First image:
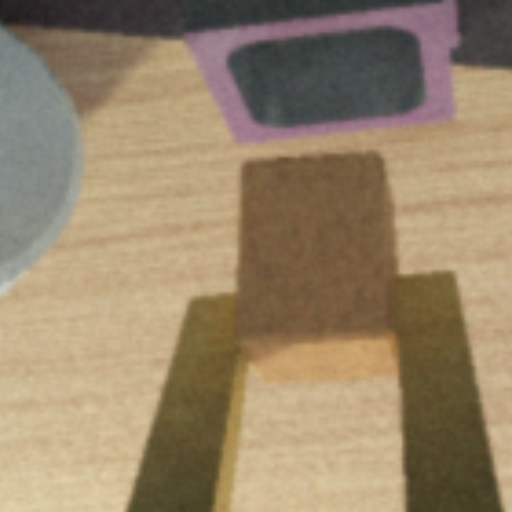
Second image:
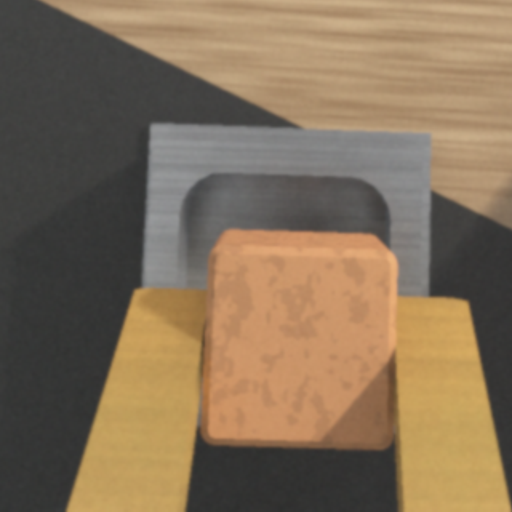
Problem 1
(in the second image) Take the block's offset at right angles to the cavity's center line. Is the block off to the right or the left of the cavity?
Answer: It's off to the right.
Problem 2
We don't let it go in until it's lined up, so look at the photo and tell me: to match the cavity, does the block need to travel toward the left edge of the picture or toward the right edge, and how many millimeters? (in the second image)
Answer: Toward the left edge, 1.9 mm
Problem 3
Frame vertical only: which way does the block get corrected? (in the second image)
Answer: Toward the top
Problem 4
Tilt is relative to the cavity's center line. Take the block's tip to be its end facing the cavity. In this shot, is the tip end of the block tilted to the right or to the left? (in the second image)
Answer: It's tilted to the left.
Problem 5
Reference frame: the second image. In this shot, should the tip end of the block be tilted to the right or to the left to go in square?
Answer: It should be tilted to the right.
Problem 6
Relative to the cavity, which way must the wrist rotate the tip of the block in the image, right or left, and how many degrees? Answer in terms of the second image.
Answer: Right, 2 degrees
